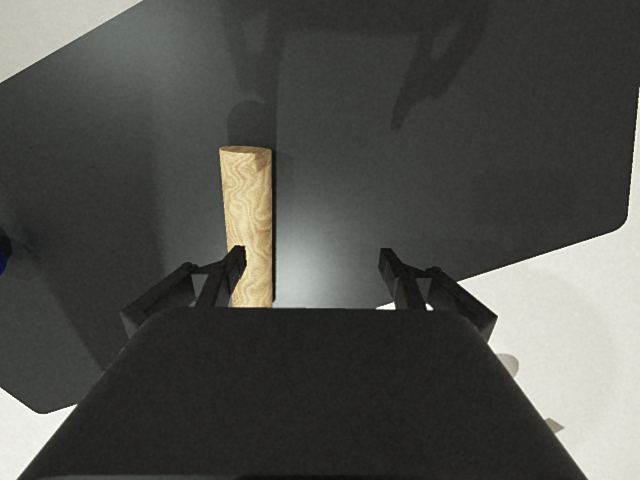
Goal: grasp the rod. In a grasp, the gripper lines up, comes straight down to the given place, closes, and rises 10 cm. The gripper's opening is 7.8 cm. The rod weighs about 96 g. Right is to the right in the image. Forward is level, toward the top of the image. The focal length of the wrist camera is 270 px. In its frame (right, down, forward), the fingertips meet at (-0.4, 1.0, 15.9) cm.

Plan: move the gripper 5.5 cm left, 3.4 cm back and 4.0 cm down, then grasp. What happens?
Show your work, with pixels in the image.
Open fingertips: (191, 269) and (292, 270)
Their height above the table: 4.2 cm
Way in: clear.
Between the pads: nothing. They close 0.6 cm short of it.
Answer: The fingers miss it, and close on air.

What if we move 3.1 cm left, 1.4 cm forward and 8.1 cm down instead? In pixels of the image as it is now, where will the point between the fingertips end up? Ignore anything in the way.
(276, 195)

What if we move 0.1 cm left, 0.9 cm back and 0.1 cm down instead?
(311, 268)

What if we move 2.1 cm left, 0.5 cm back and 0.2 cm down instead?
(278, 263)

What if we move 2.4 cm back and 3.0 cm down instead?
(313, 265)
